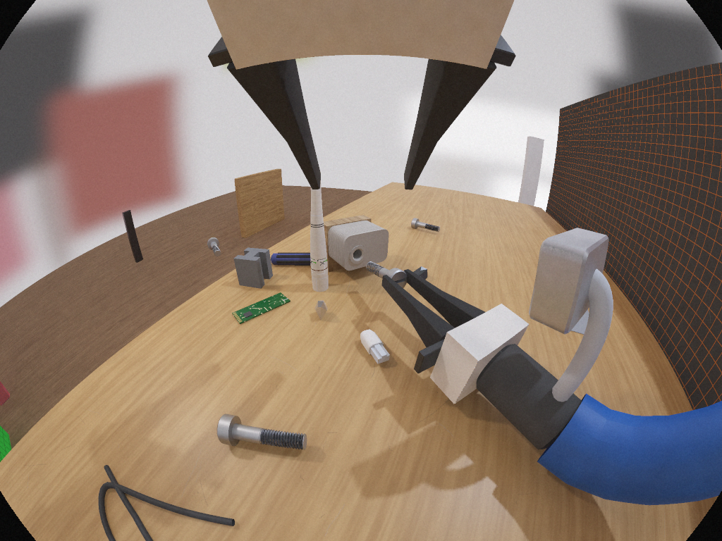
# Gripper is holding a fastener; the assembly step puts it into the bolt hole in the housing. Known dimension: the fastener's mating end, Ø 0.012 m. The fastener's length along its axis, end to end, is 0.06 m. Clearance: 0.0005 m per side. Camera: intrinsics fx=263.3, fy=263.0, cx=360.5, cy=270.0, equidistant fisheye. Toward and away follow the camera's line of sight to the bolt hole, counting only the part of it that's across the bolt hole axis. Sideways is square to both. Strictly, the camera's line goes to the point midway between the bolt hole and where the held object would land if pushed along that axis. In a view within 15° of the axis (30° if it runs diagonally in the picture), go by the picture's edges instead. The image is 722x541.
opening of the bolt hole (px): [358, 254]
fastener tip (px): [370, 266]
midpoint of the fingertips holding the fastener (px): [394, 276]
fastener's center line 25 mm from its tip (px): [381, 271]
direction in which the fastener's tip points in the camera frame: [-0.46, -0.27, 0.85]
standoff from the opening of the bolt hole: 26.5 mm
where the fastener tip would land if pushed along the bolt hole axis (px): [358, 257]
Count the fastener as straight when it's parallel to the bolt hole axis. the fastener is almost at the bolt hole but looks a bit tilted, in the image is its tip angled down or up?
its tip is angled down.
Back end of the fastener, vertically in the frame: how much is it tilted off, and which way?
4°, up
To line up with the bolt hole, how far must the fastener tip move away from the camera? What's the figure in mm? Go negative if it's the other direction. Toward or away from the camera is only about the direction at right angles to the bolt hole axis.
-2.6
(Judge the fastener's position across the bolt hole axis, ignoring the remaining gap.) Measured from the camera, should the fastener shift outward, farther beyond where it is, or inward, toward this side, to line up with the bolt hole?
Inward
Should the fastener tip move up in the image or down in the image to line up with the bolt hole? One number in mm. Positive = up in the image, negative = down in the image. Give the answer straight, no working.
3.4
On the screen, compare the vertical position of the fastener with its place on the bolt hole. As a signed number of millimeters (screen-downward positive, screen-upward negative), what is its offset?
+3.4 mm
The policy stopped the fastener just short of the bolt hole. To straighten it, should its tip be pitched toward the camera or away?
Its tip should be pitched toward the camera.
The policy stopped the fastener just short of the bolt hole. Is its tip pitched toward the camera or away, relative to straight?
Its tip is pitched away from the camera.
